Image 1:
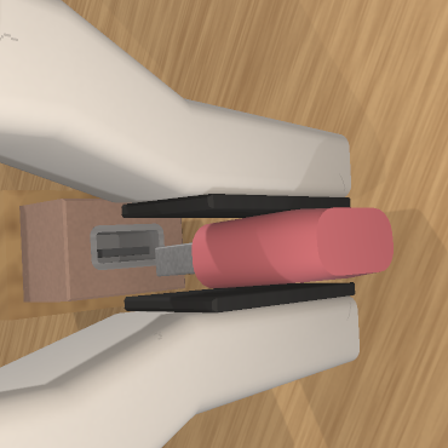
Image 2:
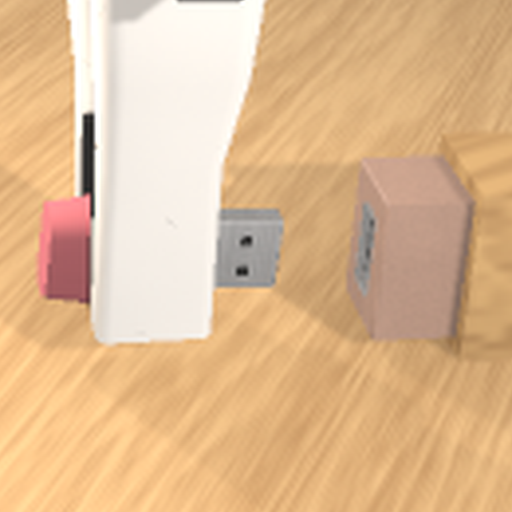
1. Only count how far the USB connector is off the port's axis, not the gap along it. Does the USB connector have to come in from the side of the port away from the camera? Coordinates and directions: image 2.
Yes

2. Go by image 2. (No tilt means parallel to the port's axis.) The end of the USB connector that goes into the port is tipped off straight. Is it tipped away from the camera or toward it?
away

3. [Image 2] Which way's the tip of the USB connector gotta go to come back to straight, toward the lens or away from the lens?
Toward
